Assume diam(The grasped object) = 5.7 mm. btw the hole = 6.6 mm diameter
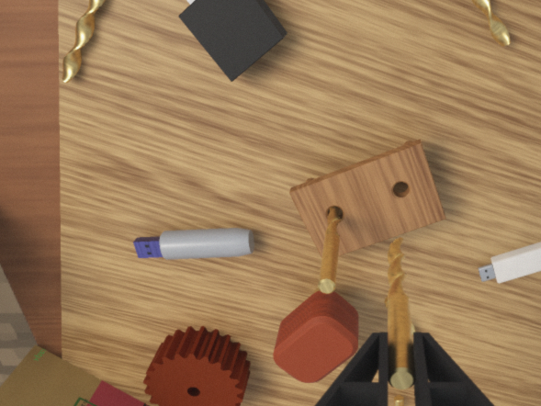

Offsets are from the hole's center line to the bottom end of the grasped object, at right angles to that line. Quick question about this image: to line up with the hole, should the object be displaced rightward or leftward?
It should be displaced rightward.
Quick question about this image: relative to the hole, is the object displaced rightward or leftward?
It's displaced leftward.
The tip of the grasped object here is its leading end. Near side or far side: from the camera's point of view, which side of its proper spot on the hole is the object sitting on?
Near side
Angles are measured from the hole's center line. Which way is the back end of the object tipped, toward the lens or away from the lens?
Toward the lens
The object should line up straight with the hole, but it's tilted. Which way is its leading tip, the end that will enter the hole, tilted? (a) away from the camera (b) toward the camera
a
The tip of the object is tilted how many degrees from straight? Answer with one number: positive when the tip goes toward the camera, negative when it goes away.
-6°
